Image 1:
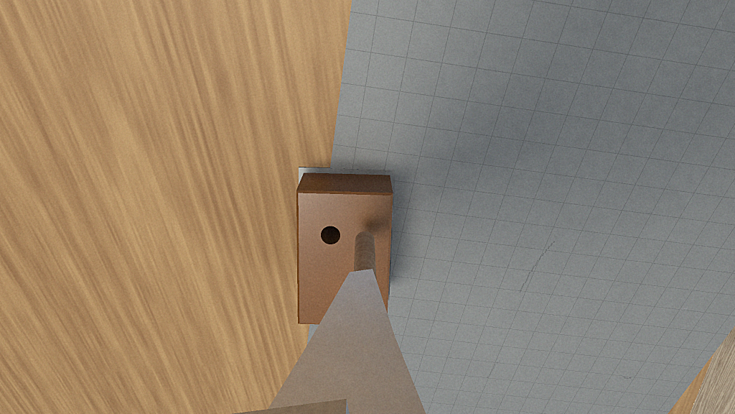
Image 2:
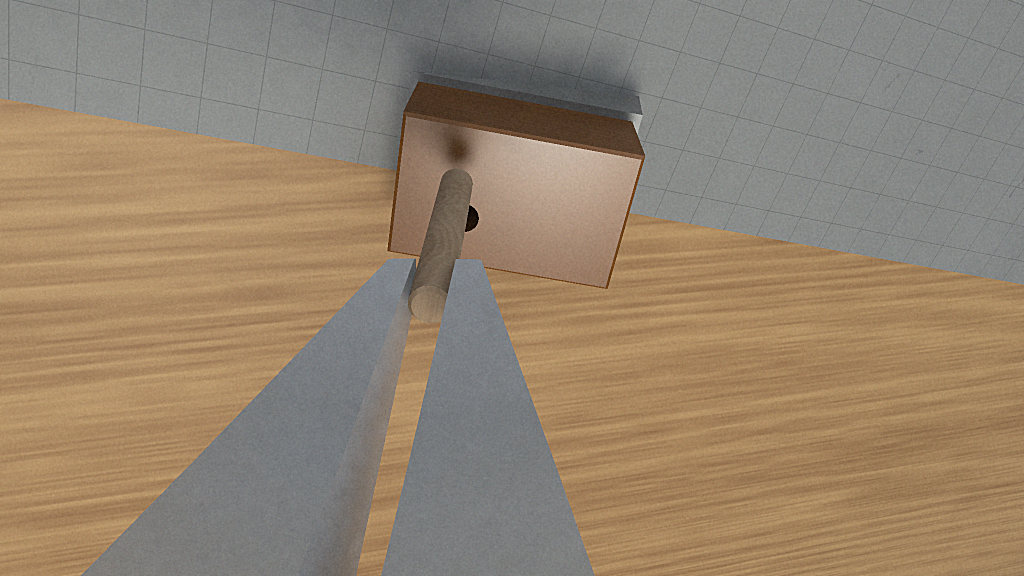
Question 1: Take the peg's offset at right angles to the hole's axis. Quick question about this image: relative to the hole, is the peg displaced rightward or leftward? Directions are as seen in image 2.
It's displaced leftward.

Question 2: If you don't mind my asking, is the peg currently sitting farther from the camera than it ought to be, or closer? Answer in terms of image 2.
closer
